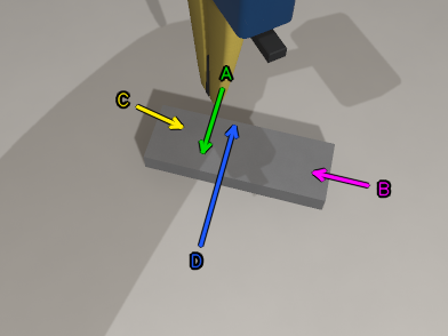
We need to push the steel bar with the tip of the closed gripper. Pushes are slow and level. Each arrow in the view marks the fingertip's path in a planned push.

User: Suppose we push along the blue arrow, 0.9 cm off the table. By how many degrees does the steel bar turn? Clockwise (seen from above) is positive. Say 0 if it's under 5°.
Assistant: 41
